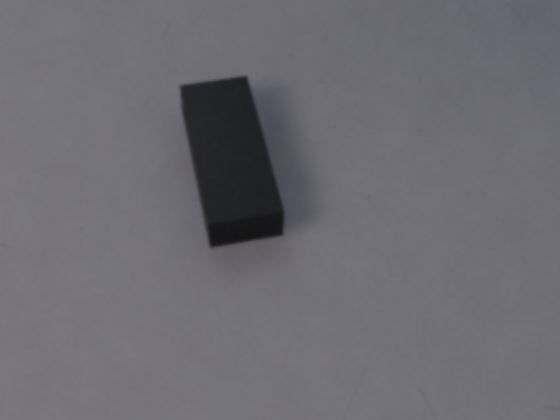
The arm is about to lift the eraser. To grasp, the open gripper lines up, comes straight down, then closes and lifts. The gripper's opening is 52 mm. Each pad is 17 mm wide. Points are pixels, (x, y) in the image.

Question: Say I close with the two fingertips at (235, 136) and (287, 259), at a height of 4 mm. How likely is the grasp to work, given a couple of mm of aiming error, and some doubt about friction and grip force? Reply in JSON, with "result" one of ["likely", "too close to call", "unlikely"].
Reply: {"result": "unlikely"}
